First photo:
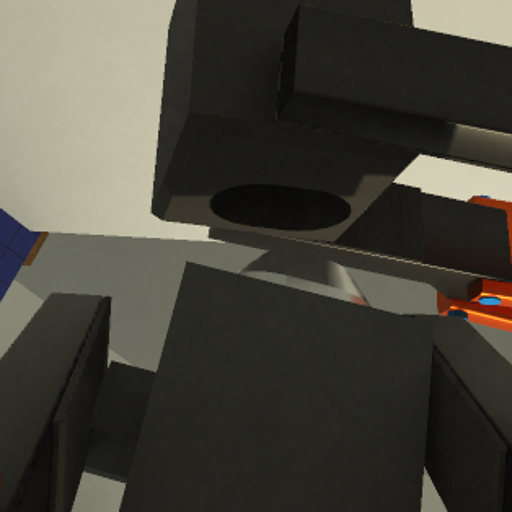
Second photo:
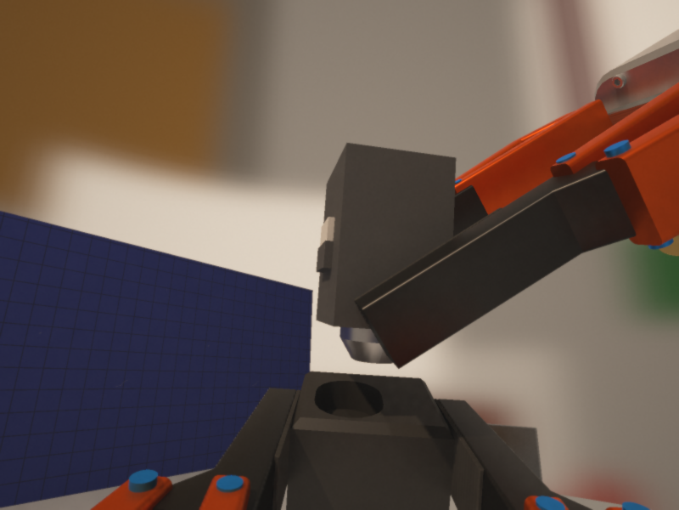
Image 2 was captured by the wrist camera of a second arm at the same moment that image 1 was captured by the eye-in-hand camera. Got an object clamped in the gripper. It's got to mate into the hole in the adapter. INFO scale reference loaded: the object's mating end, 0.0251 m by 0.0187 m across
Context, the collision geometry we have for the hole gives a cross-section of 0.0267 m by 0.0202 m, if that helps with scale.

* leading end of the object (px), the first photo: (305, 267)
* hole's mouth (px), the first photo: (280, 208)
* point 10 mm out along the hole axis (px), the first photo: (280, 261)
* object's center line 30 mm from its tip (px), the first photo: (272, 455)
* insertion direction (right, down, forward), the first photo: [0.05, -0.83, 0.56]
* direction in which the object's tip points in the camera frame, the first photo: [0.23, -0.78, 0.58]
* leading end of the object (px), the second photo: (371, 359)
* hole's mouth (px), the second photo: (348, 397)
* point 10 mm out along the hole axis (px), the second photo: (350, 364)
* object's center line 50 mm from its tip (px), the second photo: (381, 193)
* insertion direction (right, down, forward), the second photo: [-0.06, 1.00, 0.07]
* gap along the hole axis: 12.8 mm
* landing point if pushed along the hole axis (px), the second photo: (368, 402)
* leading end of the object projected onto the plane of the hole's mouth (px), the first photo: (304, 198)
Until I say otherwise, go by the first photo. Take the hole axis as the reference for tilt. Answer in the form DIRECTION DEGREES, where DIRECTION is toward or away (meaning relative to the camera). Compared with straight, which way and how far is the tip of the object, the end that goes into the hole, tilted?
away 4
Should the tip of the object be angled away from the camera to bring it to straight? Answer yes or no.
no
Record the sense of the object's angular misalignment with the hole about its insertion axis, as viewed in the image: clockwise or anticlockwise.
anticlockwise
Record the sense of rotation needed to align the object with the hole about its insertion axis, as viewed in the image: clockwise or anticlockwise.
clockwise
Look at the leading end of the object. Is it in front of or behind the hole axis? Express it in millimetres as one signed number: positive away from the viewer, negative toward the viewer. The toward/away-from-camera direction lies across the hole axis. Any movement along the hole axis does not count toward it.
-4.8
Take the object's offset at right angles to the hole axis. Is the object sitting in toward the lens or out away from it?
in
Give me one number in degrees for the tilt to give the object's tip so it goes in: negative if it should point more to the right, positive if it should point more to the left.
+11°
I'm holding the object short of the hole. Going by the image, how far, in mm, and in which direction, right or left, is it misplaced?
4.4 mm, right
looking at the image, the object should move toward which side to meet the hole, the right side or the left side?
the left side
